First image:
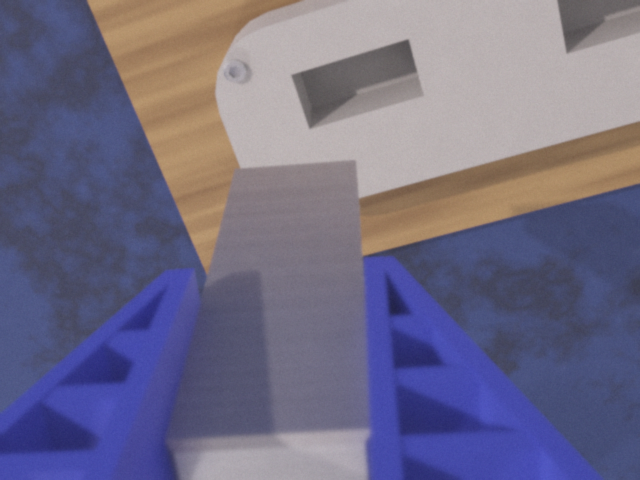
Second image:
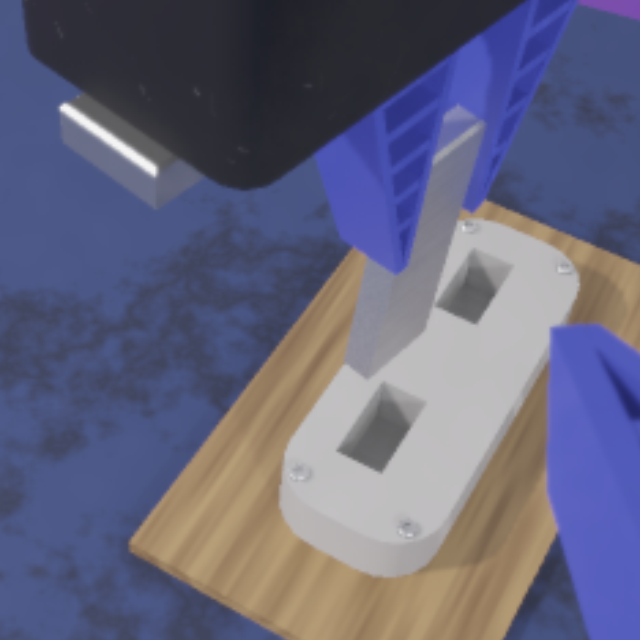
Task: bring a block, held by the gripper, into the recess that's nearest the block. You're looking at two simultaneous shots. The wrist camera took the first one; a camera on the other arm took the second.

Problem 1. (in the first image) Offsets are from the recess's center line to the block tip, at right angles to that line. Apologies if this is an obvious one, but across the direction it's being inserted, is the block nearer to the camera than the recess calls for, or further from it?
further

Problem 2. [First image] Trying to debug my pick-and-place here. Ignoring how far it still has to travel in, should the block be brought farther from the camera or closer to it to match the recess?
Closer

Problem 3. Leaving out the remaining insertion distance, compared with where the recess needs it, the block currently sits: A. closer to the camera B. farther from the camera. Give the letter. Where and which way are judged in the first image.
B

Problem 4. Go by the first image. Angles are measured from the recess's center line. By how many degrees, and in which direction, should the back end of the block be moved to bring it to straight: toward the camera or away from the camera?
2.2°, toward the camera

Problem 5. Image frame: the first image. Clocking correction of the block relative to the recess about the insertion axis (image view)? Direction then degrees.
CCW 12.6 deg

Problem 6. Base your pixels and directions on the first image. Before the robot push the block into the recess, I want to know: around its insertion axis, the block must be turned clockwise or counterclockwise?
Counterclockwise

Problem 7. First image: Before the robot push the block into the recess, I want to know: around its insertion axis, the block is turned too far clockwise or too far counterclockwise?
Too far clockwise

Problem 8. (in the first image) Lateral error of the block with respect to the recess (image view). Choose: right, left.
Left
